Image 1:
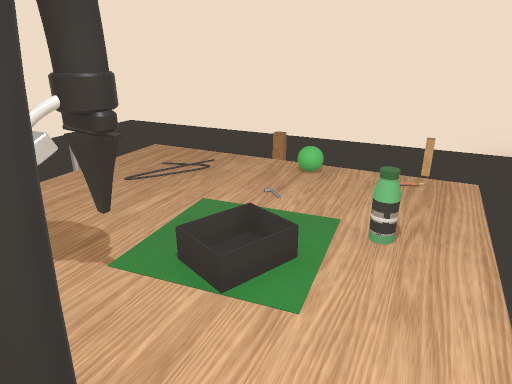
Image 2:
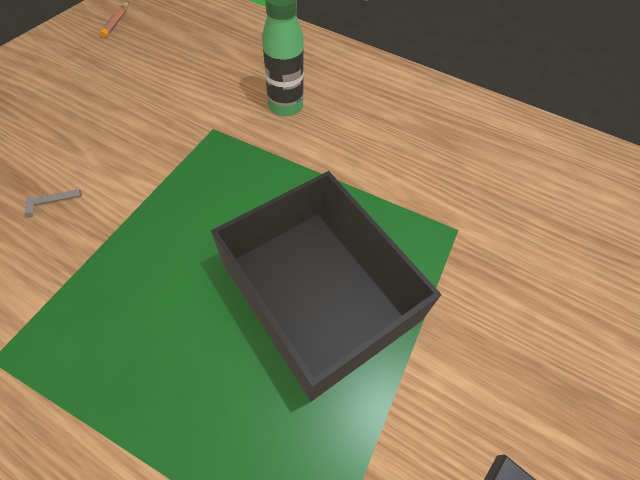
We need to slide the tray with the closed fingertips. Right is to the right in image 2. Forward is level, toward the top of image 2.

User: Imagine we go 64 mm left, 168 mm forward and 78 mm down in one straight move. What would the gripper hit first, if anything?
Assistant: The tray
